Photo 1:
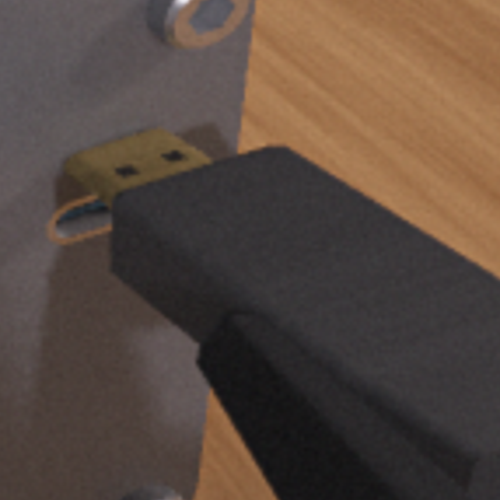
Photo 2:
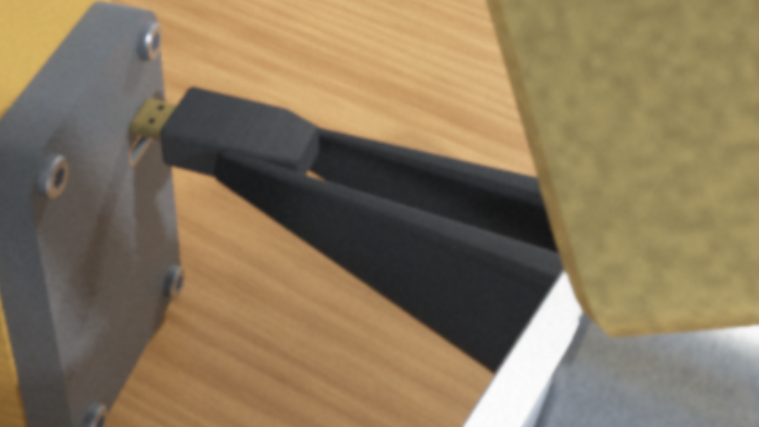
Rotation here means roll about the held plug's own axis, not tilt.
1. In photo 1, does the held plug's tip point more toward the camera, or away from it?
away
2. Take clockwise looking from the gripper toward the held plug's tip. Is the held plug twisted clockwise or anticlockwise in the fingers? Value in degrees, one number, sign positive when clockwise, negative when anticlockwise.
-18
